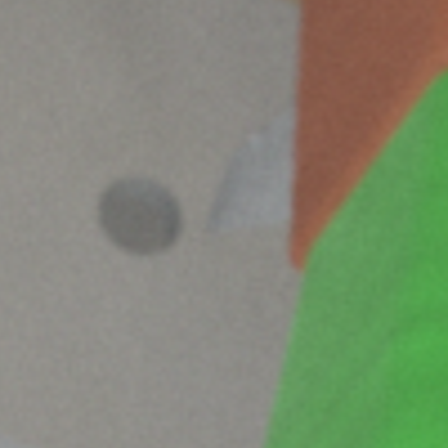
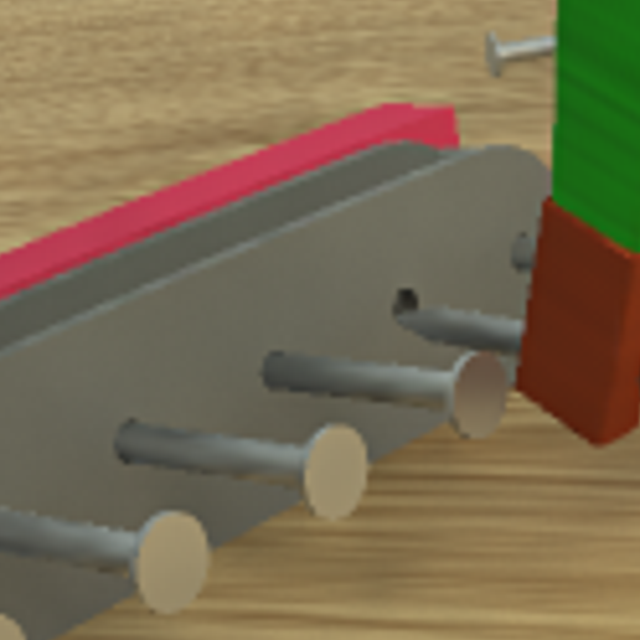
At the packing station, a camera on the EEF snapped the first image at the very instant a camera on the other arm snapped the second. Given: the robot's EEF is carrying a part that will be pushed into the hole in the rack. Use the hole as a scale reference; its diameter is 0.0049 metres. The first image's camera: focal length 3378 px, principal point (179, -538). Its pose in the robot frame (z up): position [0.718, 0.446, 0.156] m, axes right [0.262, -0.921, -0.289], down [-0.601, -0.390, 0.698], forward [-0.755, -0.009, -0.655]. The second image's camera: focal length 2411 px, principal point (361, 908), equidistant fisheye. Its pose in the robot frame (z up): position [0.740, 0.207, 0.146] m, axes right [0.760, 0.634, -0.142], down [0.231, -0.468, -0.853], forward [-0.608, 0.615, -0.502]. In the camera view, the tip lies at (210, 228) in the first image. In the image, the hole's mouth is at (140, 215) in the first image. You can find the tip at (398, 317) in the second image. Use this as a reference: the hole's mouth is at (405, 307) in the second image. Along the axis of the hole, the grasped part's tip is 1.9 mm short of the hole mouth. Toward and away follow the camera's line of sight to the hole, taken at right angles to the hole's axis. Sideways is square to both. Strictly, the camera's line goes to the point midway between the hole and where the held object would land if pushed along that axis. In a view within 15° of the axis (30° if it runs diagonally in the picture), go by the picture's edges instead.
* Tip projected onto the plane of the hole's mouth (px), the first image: (201, 242)
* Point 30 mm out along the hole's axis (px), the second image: (600, 328)

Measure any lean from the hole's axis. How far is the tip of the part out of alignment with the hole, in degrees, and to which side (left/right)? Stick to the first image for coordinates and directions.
9 degrees, left

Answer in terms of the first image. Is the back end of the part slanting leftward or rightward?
It slants rightward.
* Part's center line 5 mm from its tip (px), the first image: (248, 196)
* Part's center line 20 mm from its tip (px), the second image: (508, 337)
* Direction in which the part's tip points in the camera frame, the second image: [-0.64, -0.30, 0.71]
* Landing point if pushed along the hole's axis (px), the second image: (386, 316)

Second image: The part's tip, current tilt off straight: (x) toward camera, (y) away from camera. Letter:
y

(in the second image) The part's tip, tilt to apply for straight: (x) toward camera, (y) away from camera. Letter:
x
